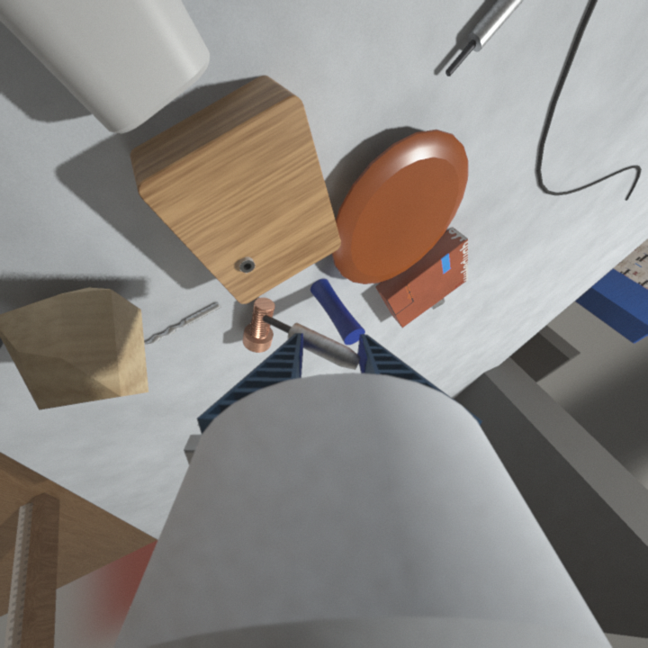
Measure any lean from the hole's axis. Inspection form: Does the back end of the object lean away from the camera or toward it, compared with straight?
The back end leans 8° away from the camera.
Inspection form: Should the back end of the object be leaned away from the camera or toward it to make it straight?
The back end should be leaned 8° toward the camera.
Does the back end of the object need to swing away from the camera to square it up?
No
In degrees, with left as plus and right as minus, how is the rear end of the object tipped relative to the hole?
-34°
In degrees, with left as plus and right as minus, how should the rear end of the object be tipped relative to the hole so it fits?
+34°
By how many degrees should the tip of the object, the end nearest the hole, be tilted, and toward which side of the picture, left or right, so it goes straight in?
34° to the right
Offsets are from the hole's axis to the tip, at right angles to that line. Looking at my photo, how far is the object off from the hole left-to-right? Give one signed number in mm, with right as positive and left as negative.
-4.4 mm
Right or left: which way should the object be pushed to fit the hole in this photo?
It should be pushed to the right.
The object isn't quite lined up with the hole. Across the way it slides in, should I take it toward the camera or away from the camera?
toward
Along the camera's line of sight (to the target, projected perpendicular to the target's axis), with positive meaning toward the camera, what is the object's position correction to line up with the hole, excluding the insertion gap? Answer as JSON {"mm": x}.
{"mm": 10.8}
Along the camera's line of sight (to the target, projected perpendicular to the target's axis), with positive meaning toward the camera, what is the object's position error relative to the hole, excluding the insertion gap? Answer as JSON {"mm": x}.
{"mm": -10.8}
